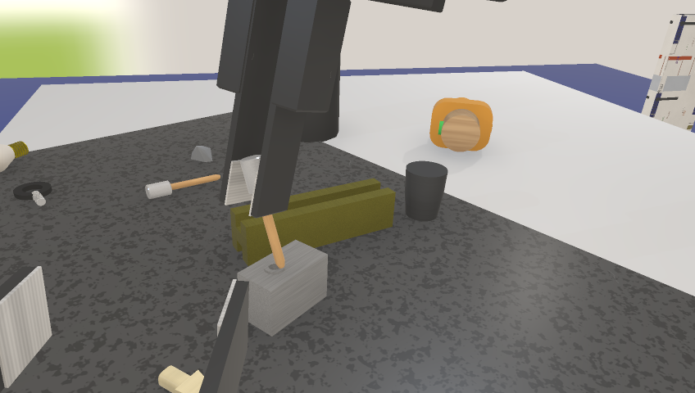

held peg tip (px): (281, 267)
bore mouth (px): (274, 266)
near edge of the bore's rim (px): (274, 269)
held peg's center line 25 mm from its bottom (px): (268, 219)
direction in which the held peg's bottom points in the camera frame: [0.21, 0.93, 0.29]
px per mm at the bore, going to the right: 2.1
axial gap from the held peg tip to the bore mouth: 1.2 mm
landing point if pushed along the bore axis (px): (281, 269)

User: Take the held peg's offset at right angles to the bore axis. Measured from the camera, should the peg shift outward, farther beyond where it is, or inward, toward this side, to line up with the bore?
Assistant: Outward

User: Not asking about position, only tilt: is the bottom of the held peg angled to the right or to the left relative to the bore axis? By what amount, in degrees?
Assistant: 13° right

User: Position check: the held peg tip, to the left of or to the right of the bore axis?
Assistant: right

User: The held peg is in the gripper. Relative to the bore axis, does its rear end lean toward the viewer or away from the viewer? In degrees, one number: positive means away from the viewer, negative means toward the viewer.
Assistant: 12

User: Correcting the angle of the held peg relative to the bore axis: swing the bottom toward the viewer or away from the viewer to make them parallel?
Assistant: away
